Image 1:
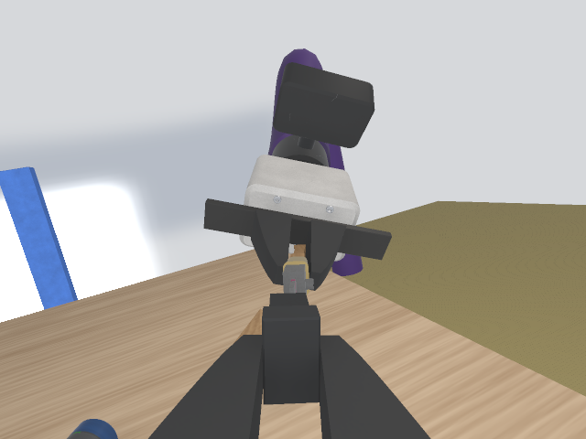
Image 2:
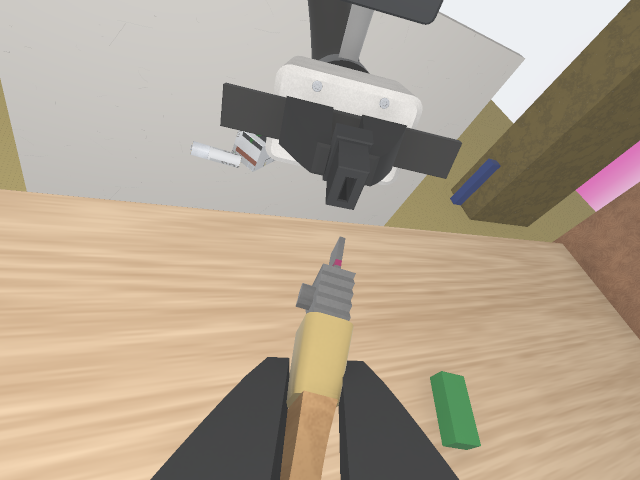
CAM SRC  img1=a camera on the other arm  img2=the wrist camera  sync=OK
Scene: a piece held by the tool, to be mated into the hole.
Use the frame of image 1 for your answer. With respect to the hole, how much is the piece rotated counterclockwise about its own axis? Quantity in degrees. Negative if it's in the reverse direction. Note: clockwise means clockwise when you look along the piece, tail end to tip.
-3
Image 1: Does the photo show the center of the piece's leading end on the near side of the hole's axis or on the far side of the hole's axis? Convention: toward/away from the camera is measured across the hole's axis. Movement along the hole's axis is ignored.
far side
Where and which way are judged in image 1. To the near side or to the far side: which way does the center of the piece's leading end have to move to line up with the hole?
near side
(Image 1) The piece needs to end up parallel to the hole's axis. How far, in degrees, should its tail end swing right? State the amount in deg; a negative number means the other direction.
-7
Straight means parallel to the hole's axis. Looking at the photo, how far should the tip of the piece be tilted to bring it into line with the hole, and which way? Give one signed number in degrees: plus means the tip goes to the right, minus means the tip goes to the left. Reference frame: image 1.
7°
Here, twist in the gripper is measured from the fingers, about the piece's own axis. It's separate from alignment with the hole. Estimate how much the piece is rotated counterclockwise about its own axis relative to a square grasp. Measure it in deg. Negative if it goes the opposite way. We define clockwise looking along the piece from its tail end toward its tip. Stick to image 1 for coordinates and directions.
-14
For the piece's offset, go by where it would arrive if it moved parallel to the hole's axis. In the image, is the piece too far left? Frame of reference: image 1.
No
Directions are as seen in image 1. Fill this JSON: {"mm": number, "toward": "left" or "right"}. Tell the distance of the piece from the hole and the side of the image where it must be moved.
{"mm": 2.2, "toward": "left"}
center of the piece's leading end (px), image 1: (291, 299)
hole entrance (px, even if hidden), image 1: (288, 321)
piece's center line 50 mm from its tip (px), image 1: (298, 268)
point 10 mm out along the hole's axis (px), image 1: (287, 310)
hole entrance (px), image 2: (346, 190)
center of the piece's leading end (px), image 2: (337, 245)
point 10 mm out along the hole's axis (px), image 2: (346, 209)
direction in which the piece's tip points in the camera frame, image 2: [0.16, -0.75, 0.65]
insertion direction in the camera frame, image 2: [0.05, -0.77, 0.63]
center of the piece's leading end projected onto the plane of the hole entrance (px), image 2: (339, 191)
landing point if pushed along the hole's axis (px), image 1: (295, 326)
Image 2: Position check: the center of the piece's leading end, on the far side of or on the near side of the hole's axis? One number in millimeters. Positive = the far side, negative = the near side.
0.8
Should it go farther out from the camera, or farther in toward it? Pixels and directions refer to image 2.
Farther in toward the camera, 0.8 mm.
